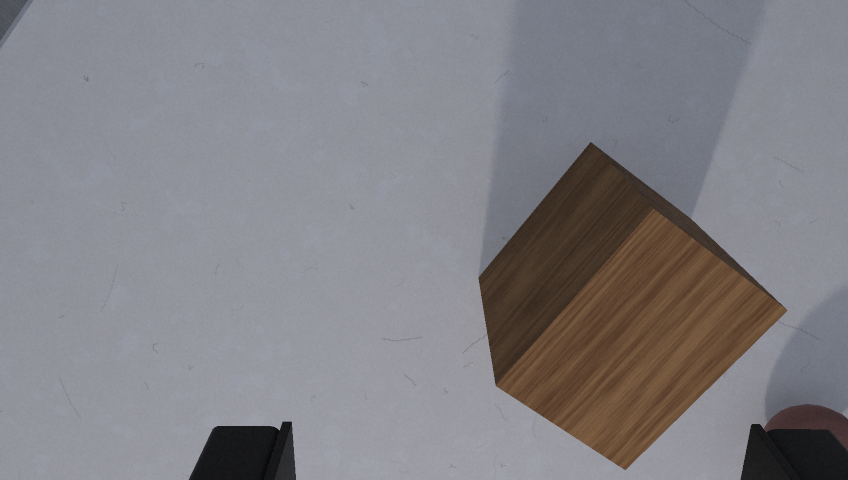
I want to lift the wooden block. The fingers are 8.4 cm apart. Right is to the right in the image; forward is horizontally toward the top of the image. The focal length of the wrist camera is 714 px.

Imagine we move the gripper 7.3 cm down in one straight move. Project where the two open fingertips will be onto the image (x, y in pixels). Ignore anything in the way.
[340, 304] and [635, 305]

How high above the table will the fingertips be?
3.4 cm

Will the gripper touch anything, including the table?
Yes

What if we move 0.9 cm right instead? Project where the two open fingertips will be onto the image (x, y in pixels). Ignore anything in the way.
[345, 473] and [790, 476]

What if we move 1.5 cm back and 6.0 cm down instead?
[337, 375] and [643, 377]

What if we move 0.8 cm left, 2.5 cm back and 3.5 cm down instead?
[293, 460] and [632, 462]

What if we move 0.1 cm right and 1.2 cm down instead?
[311, 435] and [719, 437]

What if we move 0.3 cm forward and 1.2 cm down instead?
[305, 421] and [719, 424]
